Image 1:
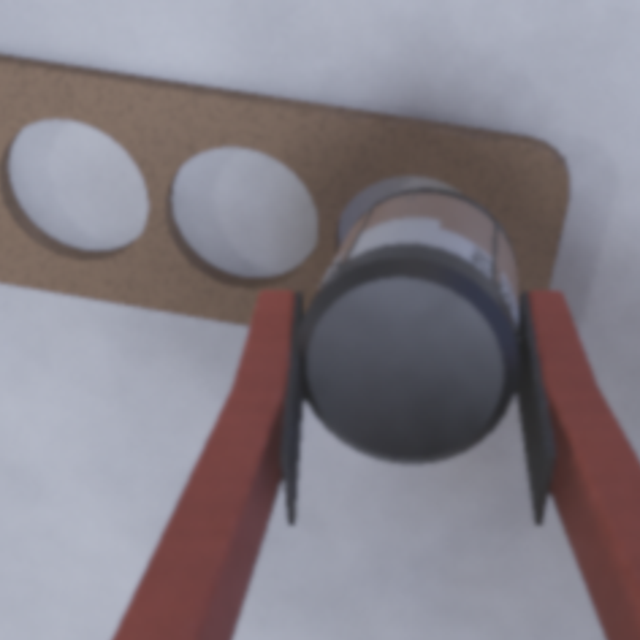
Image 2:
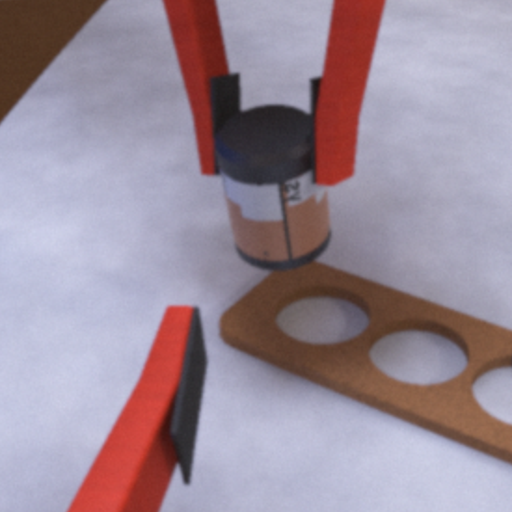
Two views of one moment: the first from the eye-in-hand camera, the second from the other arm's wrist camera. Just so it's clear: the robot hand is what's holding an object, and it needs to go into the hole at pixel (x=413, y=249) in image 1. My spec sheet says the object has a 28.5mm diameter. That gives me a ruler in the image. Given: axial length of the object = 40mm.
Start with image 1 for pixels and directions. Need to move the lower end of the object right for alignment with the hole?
no
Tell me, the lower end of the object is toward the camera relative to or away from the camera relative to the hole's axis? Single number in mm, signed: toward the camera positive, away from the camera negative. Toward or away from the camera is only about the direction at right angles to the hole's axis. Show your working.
Image 1: leading end at (428, 269), hole at (413, 249)
Image 2: leading end at (283, 242), hole at (322, 313)
Let g be the gap along the axis, d the offset away from image 1's camera, and s the offset to the right in image 1
s ≈ 3.5 mm
In image 1 it looks 2.6 mm out along the axis: 0.48 g + 0.88 d - 0.02 s = 2.6
In image 2 it looks 20.7 mm out along the axis: 0.8 g + 0.5 d + 0.34 s = 20.7
Solving: g = 34.1 mm, d = -15.6 mm
So: 15.6
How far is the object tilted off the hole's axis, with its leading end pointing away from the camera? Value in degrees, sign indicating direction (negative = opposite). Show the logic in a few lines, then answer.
Leading end at (428, 269)
30 mm back along its center line: (411, 339)
If it were straight, that would be at (408, 376)
The difference has a component of 34.5 px toward the camera
At about 6.09 px/mm, that's 34.5 / 6.09 = 5.7 mm
Its rear end leans asin(5.7 / 30) = 11° that way, so its leading end points away from the camera
So: 11
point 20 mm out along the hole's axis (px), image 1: (401, 300)
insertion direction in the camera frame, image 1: [0.14, -0.47, 0.87]
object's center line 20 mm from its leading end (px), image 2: (275, 189)
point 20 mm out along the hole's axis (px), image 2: (323, 262)
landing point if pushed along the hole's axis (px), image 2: (285, 333)
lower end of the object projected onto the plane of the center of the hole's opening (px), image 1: (445, 182)
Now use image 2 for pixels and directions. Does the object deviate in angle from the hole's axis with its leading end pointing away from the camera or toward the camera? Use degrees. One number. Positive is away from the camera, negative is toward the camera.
10
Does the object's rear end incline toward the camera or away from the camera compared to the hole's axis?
toward
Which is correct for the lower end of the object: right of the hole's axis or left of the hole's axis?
left
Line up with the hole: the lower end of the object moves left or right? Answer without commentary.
right
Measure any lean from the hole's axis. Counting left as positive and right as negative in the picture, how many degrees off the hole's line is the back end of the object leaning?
5°
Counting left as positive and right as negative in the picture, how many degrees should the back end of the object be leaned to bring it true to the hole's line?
-5°
